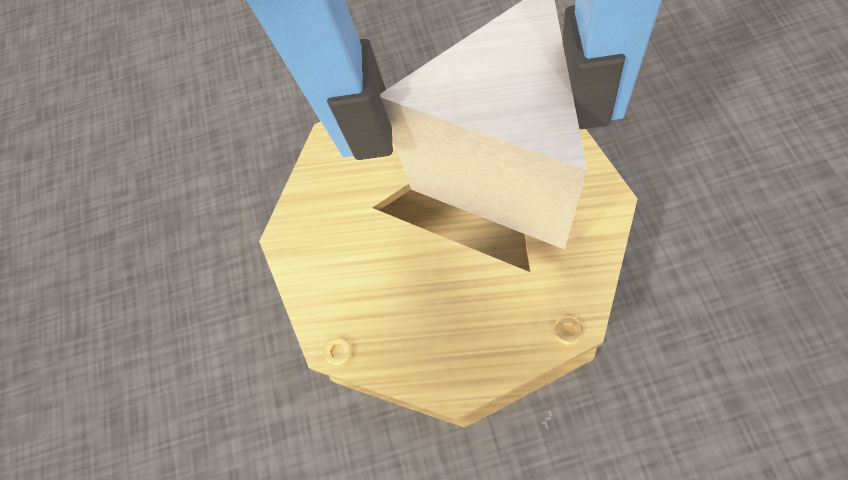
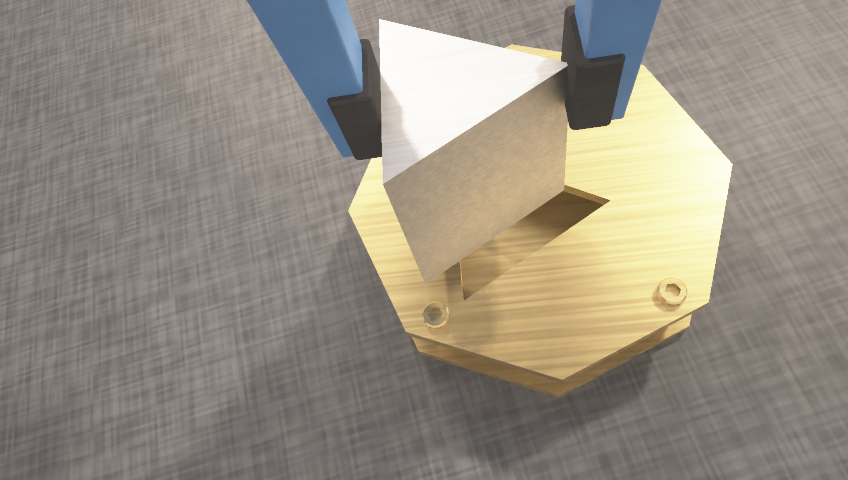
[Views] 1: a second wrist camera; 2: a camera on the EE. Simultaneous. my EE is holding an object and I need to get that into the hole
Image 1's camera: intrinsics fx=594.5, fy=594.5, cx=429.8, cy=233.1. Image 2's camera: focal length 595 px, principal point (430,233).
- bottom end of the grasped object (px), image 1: (504,178)
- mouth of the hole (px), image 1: (469,196)
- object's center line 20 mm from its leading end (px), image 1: (503,140)
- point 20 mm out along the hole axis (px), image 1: (463,159)
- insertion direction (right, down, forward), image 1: [0.14, 0.39, 0.91]
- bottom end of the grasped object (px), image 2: (467,203)
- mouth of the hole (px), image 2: (506,212)
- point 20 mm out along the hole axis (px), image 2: (503,173)
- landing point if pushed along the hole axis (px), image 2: (470,217)
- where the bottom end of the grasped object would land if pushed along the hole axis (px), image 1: (504,191)

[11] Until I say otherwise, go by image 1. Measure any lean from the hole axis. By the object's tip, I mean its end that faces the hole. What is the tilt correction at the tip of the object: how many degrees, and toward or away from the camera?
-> 3° toward the camera

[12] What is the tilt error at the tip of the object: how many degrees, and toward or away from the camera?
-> 3° away from the camera

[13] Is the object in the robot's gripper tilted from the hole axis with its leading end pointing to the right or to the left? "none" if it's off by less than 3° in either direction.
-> none

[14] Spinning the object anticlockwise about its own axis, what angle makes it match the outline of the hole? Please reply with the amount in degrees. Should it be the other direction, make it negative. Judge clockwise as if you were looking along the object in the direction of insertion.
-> -1

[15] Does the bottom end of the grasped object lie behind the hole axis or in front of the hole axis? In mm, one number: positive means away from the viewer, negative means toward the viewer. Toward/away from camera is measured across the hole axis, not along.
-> 0.1

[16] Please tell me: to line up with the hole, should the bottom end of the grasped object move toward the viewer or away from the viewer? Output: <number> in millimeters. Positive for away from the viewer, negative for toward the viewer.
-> -0.1
